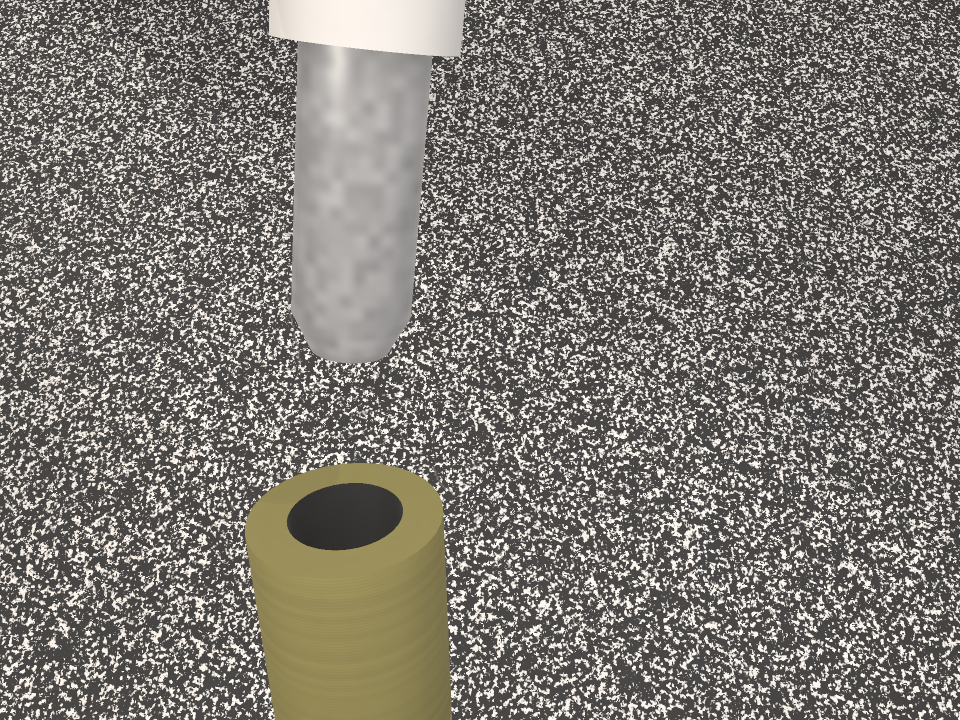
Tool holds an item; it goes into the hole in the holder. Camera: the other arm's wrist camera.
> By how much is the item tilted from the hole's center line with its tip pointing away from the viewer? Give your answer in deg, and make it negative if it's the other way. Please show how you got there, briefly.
Tip at (349,348)
10 mm back along its center line: (359,160)
If it were straight, that would be at (332,161)
The difference has a component of 0.8 px away from the viewer
At about 4.02 px/mm, that's 0.8 / 4.02 = 0.2 mm
Its back end leans asin(0.2 / 10) = 1° that way, so its tip points toward the viewer
Answer: -1
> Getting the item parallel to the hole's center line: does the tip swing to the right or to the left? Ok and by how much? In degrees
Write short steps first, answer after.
Tip at (349,348)
10 mm back along its center line: (359,160)
If it were straight, that would be at (332,161)
The difference has a component of 27.1 px to the right
At about 20.58 px/mm, that's 27.1 / 20.58 = 1.3 mm
Its back end leans asin(1.3 / 10) = 7° that way, so its tip points to the left
Answer: 7 deg right
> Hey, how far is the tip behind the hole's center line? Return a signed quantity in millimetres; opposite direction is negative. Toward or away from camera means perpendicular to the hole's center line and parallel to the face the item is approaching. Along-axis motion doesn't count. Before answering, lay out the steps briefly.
Tip at (349,348), hole at (345,514)
Gap along the axis ≈ 12.1 mm
Pushed straight in, it lands at (366,533)
Its miss has a component of 21.5 px toward the viewer
Scale that way ≈ 9.58 px/mm
Offset = 21.5 / 9.58 = 2.2 mm
Answer: -2.2
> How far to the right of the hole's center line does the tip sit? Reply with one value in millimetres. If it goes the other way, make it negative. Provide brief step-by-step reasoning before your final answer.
Tip at (349,348), hole at (345,514)
Gap along the axis ≈ 12.1 mm
Pushed straight in, it lands at (366,533)
Its miss has a component of 19.0 px to the right
Scale that way ≈ 16.65 px/mm
Offset = 19.0 / 16.65 = 1.1 mm
Answer: 1.1
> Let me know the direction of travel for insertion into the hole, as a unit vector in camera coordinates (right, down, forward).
[0.02, 0.91, 0.42]
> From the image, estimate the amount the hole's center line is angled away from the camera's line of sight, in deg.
56
